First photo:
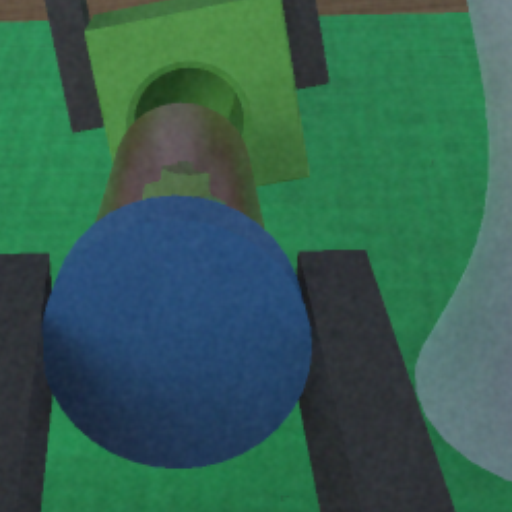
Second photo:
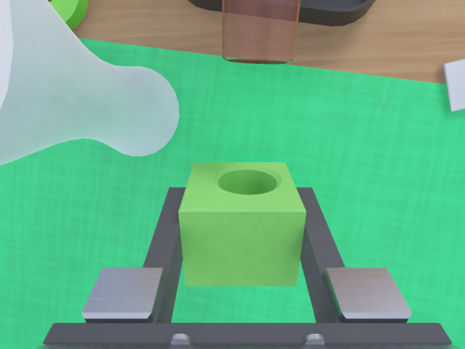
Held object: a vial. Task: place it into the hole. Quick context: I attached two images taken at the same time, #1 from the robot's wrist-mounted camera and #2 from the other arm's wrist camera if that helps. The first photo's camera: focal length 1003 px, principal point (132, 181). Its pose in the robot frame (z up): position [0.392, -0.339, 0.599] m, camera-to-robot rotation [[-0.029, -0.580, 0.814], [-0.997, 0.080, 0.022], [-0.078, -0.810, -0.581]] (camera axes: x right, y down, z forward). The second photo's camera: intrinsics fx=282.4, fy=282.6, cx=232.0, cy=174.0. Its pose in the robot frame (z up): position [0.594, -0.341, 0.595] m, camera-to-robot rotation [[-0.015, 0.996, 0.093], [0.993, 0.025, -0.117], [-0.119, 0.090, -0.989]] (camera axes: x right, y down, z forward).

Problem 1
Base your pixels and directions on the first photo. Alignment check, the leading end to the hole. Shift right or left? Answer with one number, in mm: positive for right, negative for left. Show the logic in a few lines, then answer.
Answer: Leading end at (182, 168), hole at (189, 123)
Gap along the axis ≈ 51.6 mm
Pushed straight in, it lands at (177, 116)
Its miss has a component of 11.4 px left
Scale that way ≈ 3.94 px/mm
Offset = 11.4 / 3.94 = 2.9 mm
=> +2.9
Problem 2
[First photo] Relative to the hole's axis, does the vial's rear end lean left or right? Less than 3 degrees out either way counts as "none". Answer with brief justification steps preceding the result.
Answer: Leading end at (182, 168)
50 mm back along its center line: (178, 250)
If it were straight, that would be at (188, 249)
The difference has a component of 9.9 px left
At about 6.39 px/mm, that's 9.9 / 6.39 = 1.5 mm
Its rear end leans asin(1.5 / 50) = 2° that way, so its leading end points right
=> none
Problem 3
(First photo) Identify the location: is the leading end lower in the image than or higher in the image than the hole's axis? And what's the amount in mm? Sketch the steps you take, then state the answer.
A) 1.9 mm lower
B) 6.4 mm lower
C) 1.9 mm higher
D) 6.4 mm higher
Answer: Leading end at (182, 168), hole at (189, 123)
Gap along the axis ≈ 51.6 mm
Pushed straight in, it lands at (177, 116)
Its miss has a component of 7.5 px up in the image
Scale that way ≈ 3.85 px/mm
Offset = 7.5 / 3.85 = 1.9 mm
=> C
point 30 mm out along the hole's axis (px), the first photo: (192, 152)
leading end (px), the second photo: (257, 61)
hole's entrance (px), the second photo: (247, 178)
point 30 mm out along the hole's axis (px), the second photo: (249, 115)
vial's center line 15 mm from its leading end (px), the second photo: (260, 17)
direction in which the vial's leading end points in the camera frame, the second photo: [-0.03, 0.90, 0.43]
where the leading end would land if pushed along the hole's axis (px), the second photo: (253, 180)
